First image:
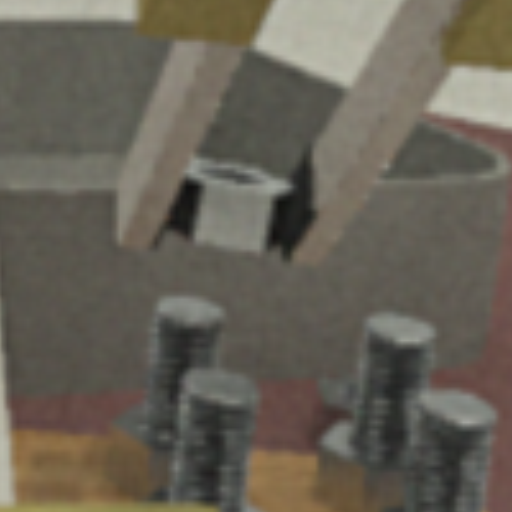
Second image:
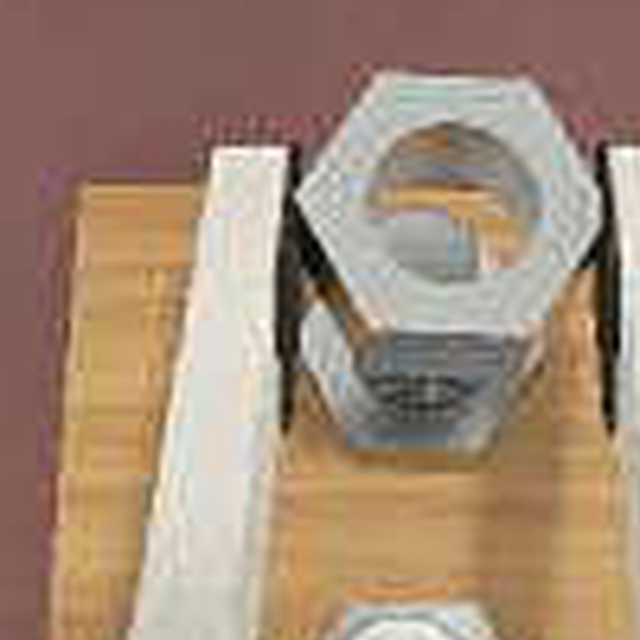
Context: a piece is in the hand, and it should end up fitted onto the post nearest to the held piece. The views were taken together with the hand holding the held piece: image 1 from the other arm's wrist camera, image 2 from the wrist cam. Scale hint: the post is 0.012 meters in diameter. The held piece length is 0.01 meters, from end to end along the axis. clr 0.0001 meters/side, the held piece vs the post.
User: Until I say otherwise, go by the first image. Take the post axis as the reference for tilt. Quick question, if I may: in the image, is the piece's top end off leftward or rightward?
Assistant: It is off 4.3° rightward.

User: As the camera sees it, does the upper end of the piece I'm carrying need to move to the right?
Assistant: No

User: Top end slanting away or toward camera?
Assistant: away

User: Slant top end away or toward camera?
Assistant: toward

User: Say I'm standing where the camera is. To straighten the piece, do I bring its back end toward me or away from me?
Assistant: Toward

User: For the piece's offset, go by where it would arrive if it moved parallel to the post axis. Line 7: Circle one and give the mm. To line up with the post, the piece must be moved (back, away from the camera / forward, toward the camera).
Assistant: Back, away from the camera, 2.2 mm

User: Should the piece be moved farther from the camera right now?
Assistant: Yes

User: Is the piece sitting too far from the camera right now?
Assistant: No

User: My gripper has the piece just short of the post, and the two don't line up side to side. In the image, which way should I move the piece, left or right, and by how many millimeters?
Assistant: Left, 3.1 mm

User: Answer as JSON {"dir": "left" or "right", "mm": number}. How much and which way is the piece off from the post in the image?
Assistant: {"dir": "right", "mm": 3.1}
